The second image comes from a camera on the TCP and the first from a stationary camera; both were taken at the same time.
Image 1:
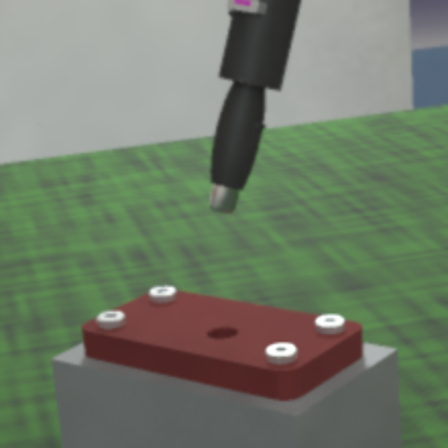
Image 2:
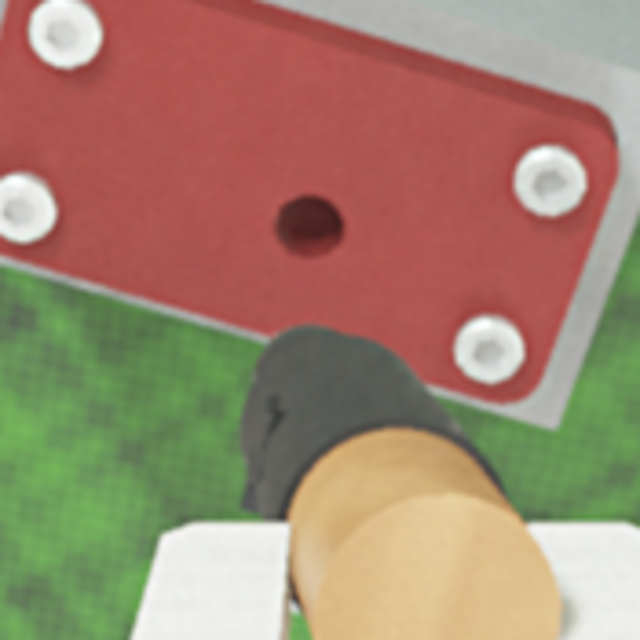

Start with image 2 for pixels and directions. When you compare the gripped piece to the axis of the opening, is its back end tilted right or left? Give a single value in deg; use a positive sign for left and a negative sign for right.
-8
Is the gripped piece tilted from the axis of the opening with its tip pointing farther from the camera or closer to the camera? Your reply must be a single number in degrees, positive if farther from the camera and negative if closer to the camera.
19
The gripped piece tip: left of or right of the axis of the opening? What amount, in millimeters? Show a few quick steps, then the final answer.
Tip at (297, 357), opening at (309, 228)
Gap along the axis ≈ 24.8 mm
Pushed straight in, it lands at (329, 227)
Its miss has a component of 18.8 px right
Scale that way ≈ 11.59 px/mm
Offset = 18.8 / 11.59 = 1.6 mm
So: 1.6 mm right
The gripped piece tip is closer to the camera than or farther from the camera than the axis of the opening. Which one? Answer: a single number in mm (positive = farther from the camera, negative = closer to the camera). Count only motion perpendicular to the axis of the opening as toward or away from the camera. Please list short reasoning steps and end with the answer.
Image 2: tip at (297, 357), opening at (309, 228)
Image 1: tip at (220, 211), opening at (222, 332)
Let g be the gap along the axis, d the offset away from image 2's camera, and s the offset to the right in image 2
s ≈ 1.6 mm
In image 2 it looks 9.5 mm out along the axis: 0.41 g + 0.91 d - 0.01 s = 9.5
In image 1 it looks 23.1 mm out along the axis: 0.94 g - 0.29 d - 0.21 s = 23.1
Solving: g = 24.7 mm, d = -0.7 mm
So: -0.7
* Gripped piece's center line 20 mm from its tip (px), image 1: (244, 108)
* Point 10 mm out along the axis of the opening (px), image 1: (218, 285)
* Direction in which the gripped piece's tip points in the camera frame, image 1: [-0.22, 0.97, 0.14]
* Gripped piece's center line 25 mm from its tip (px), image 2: (336, 430)
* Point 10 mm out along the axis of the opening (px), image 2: (296, 276)
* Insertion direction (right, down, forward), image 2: [0.06, -0.37, 0.93]
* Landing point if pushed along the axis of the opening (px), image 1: (231, 332)
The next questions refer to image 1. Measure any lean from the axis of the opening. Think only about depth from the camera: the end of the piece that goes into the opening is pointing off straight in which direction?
Toward the camera
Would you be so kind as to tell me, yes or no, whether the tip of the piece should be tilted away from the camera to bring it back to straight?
Yes
